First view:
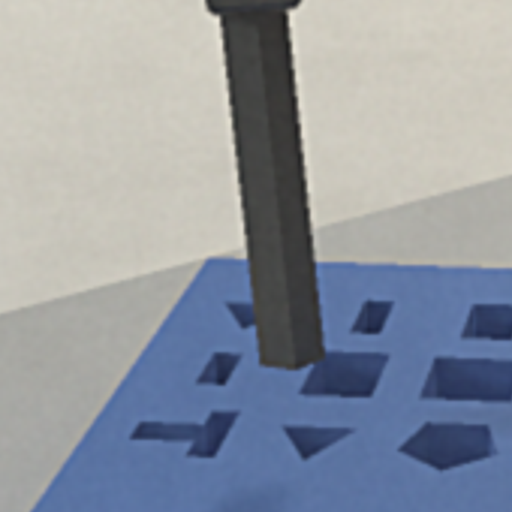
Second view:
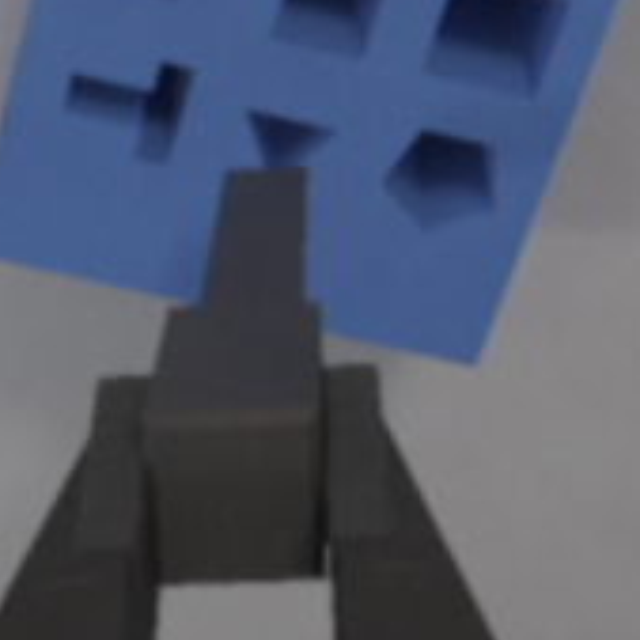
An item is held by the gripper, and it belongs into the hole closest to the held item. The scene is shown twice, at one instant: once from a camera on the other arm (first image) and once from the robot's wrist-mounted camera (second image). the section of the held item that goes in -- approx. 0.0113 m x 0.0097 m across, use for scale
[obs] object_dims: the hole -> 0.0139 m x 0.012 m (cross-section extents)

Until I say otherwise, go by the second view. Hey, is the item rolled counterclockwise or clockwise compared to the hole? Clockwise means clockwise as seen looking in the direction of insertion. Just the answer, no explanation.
counterclockwise
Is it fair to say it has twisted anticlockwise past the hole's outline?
Yes
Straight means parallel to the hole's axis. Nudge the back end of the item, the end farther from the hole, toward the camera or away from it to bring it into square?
Away from it
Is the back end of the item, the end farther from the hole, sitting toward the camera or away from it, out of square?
Toward the camera
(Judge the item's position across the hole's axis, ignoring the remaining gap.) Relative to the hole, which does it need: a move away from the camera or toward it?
away
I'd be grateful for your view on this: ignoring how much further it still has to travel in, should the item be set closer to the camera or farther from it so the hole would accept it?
farther
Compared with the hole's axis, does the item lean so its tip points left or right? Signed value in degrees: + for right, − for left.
1
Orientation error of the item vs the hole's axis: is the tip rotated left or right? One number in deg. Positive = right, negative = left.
1
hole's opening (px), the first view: (314, 438)
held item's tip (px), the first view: (294, 365)
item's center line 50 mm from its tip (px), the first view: (260, 66)
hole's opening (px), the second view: (285, 143)
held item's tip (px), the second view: (267, 191)
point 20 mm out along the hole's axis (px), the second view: (285, 229)
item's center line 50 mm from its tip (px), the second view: (251, 339)
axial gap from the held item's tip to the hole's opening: 13.6 mm
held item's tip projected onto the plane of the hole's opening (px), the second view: (268, 134)
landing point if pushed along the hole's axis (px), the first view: (300, 435)
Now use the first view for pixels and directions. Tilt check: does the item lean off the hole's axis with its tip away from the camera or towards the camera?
towards
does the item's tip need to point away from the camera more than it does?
yes
